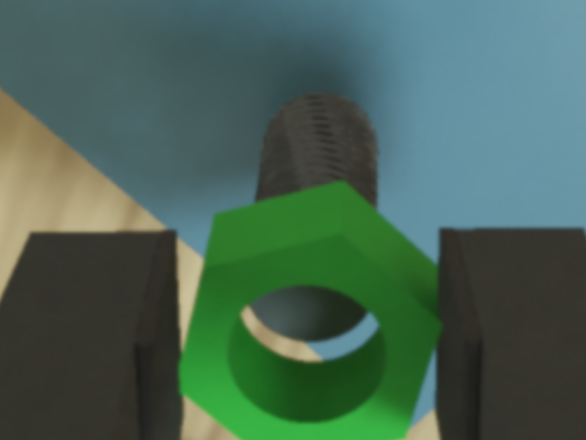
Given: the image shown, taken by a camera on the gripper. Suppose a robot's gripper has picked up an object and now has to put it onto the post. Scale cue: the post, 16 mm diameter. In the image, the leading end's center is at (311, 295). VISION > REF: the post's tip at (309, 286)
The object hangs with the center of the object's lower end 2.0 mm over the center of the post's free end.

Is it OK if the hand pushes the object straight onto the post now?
Yes. It's lined up and straight, so push it straight on.
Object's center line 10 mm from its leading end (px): (308, 339)
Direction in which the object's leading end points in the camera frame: [0.02, -0.46, 0.89]
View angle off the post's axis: 28 degrees
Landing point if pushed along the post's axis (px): (312, 287)
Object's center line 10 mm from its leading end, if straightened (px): (308, 339)
